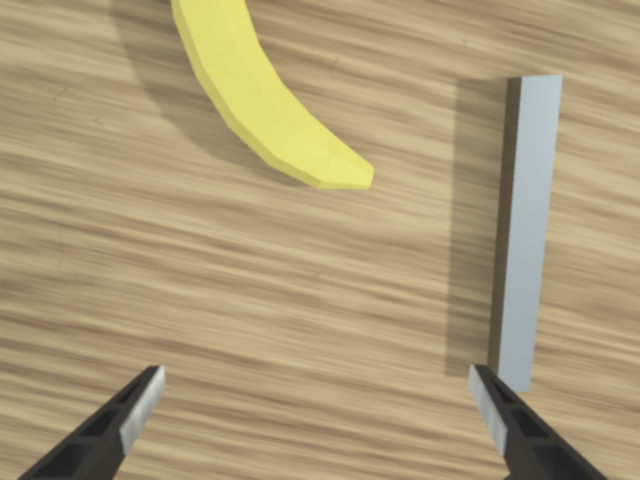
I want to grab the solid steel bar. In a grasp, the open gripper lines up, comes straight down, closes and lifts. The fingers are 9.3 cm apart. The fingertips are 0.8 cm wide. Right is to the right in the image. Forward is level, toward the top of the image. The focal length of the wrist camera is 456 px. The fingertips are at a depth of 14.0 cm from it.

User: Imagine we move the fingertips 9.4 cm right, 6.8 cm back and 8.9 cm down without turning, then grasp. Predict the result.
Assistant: The fingers miss it, and close on air.

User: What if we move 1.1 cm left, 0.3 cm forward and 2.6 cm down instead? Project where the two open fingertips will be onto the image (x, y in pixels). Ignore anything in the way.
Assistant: [158, 327] and [416, 325]

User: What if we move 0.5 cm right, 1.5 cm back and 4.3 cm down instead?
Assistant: [218, 347] and [448, 346]

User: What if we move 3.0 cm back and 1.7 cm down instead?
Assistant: [190, 419] and [447, 419]

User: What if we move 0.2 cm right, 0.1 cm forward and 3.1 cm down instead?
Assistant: [199, 325] and [451, 323]
